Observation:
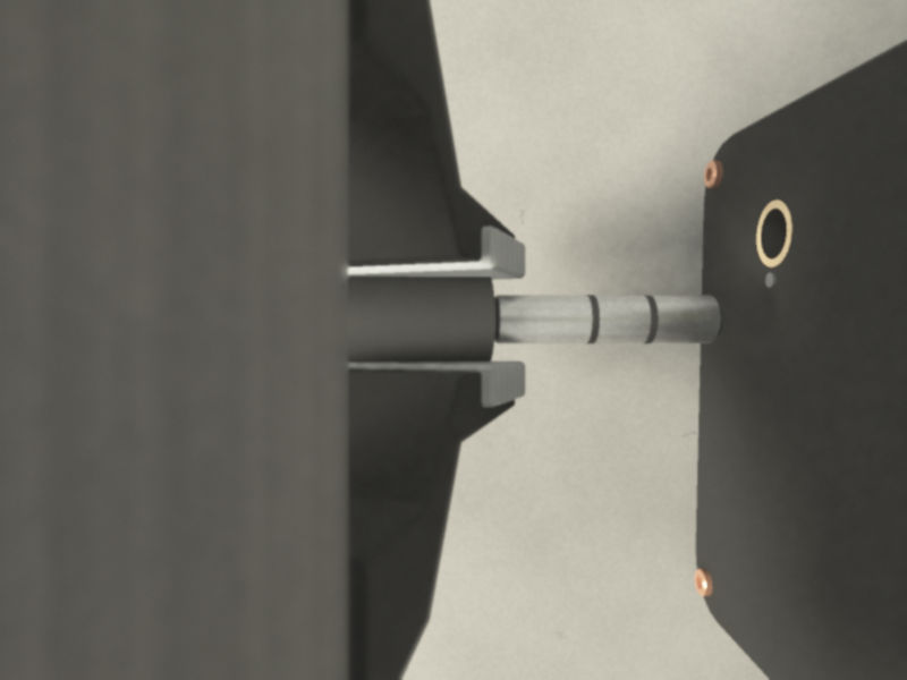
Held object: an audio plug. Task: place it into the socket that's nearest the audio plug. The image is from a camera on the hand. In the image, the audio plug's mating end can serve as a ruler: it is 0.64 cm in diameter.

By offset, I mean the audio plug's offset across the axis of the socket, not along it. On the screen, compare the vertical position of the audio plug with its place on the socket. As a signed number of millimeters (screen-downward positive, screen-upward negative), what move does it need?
-11.4 mm
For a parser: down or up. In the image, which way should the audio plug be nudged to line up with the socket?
up
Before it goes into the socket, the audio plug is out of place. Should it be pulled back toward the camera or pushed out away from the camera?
Pushed out
